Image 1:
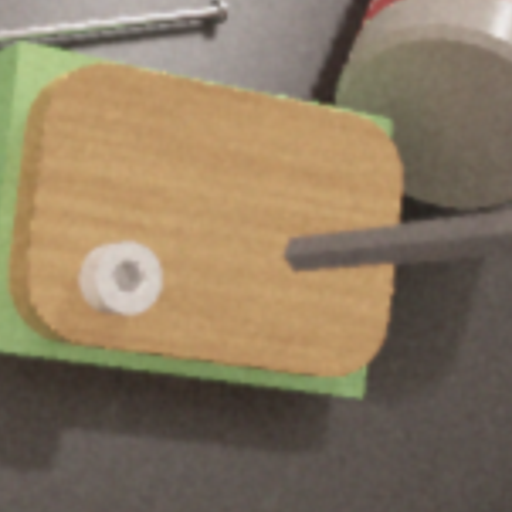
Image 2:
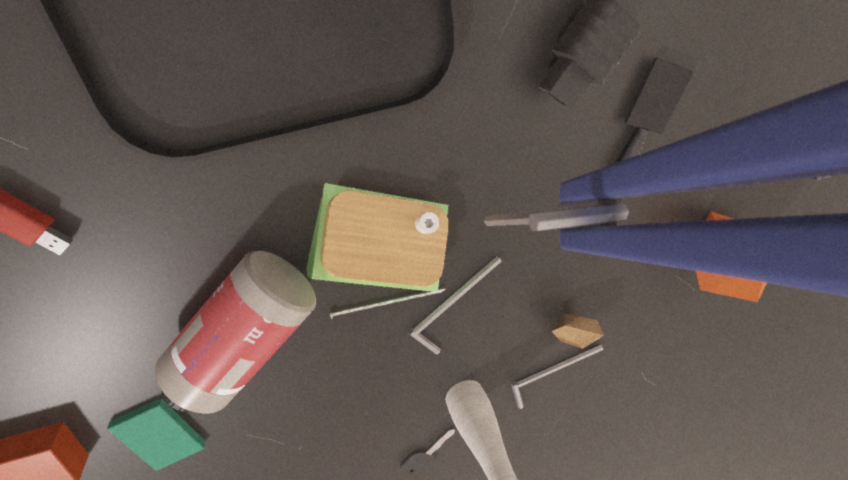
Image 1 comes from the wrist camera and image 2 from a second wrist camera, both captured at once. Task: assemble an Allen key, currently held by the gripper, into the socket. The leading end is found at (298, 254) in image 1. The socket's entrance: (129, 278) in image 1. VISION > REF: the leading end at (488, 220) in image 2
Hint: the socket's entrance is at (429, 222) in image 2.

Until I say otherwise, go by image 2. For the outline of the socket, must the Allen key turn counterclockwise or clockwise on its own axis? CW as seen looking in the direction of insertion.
clockwise

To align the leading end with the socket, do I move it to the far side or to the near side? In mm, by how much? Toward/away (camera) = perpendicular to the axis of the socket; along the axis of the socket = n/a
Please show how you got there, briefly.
Image 2: leading end at (488, 220), socket at (429, 222)
Image 1: leading end at (298, 254), socket at (129, 278)
Let g be the gap along the axis, d the offset away from image 2's camera, and s the offset downward in image 2
s ≈ 1.2 mm
In image 2 it looks 26.9 mm out along the axis: 0.38 g + 0.92 d - 0.01 s = 26.9
In image 1 it looks 22.5 mm out along the axis: 0.4 g - 0.92 d = 22.5
Solving: g = 63.3 mm, d = 3.1 mm
So: near side, 3.1 mm

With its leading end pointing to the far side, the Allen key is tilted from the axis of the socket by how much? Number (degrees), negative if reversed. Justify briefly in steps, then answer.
If it were straight, the Allen key would be seen about 30° from end-on
It's seen about 28° from end-on
Its back end leans 30 - 28 = 2° to the near side, so its leading end points to the far side
So: 2

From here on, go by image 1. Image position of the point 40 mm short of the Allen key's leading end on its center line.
(491, 234)

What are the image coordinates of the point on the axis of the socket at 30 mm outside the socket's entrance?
(209, 271)

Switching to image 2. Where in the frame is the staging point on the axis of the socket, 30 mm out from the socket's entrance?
(451, 220)

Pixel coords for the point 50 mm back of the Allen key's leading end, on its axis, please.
(554, 216)

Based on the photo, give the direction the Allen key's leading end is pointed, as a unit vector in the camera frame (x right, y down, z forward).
[-0.33, -0.02, 0.94]

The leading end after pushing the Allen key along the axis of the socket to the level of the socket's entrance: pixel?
(434, 224)

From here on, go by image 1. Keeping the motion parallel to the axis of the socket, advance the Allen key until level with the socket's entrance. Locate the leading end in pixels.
(111, 272)
